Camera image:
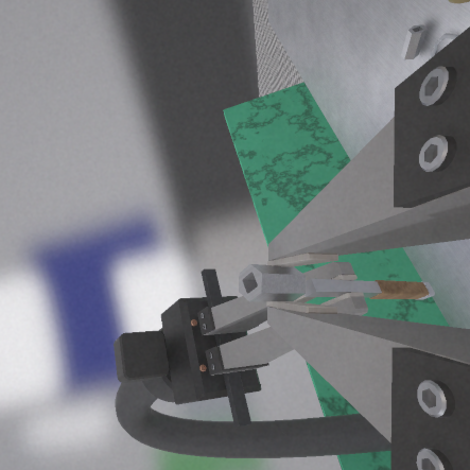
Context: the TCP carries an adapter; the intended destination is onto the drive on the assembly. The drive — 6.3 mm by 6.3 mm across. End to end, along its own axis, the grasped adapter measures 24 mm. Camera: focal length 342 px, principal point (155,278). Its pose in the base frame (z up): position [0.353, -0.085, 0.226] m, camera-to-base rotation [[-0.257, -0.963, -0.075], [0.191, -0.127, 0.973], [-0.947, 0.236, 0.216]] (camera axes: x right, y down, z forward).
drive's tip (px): (308,287)
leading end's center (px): (293,284)
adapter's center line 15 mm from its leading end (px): (267,283)
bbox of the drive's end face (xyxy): [300, 278, 316, 297]
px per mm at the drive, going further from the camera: 1.9
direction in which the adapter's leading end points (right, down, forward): [0.89, 0.03, 0.45]
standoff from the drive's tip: 8.2 mm
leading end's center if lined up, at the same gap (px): (294,287)
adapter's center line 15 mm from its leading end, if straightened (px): (267,283)
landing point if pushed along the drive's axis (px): (306,284)
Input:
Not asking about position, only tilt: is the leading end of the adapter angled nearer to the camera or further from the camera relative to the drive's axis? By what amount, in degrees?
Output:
0°
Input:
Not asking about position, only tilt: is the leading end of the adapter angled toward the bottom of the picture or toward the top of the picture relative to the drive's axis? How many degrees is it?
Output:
0°
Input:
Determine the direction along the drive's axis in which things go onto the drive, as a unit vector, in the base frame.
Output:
[-0.29, 0.61, -0.74]
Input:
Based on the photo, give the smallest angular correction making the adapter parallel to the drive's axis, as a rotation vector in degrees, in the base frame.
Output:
[0, 0, 0]
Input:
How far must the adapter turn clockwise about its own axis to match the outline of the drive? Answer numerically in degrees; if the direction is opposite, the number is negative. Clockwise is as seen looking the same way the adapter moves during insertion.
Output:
3
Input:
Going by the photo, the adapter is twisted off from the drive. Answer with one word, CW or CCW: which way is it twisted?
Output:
CCW
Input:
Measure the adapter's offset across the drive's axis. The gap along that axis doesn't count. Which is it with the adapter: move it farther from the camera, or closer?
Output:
Move it closer to the camera, 0.8 mm.
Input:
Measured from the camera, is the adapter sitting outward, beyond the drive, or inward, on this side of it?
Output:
Outward
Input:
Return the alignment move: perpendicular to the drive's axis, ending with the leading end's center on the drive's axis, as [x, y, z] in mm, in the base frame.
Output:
[-1.3, -0.8, -0.2]
